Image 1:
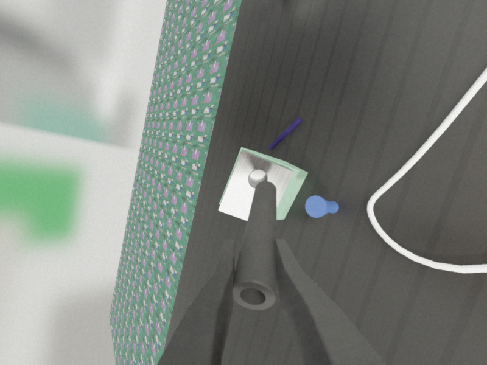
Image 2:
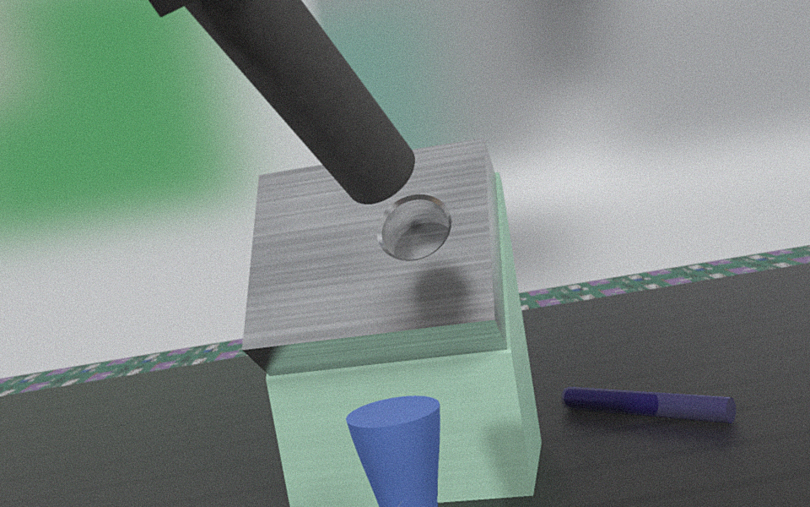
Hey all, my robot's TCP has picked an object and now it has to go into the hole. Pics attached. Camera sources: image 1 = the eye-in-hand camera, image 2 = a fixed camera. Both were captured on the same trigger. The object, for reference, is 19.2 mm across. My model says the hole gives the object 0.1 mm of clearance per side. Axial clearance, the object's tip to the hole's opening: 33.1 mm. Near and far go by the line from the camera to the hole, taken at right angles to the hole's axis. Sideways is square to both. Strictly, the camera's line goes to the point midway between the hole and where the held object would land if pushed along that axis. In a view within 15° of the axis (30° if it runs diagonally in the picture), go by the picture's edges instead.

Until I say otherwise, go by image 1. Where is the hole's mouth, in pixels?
(258, 179)

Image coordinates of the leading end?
(265, 190)

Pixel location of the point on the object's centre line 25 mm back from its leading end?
(263, 206)

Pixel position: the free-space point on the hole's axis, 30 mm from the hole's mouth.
(261, 188)

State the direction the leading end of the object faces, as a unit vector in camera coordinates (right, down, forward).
[0.17, -0.43, 0.89]

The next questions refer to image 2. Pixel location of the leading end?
(380, 172)

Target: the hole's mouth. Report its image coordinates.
(413, 226)

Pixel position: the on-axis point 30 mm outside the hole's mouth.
(383, 166)

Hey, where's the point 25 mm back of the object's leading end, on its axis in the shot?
(327, 107)

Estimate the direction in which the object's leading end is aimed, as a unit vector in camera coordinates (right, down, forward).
[0.46, 0.53, 0.71]

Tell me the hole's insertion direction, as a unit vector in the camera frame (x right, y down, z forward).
[0.26, 0.48, 0.84]

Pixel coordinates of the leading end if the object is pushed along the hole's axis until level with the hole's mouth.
(414, 239)

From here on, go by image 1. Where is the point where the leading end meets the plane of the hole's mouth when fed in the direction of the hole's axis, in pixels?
(261, 180)

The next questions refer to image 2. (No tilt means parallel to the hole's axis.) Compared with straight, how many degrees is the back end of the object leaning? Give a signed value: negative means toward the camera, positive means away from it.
+10°

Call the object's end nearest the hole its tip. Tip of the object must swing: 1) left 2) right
1

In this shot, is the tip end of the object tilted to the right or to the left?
It's tilted to the right.

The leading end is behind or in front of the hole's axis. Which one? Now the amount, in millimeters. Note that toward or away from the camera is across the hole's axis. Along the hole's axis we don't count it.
in front, 3.8 mm

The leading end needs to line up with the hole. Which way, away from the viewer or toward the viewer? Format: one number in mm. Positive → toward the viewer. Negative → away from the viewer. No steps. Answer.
-3.8

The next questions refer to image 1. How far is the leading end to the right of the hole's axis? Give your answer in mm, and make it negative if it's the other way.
3.1

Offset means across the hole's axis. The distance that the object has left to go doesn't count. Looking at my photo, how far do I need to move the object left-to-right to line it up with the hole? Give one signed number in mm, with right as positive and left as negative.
-3.1 mm

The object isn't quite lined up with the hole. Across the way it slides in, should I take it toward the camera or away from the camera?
toward
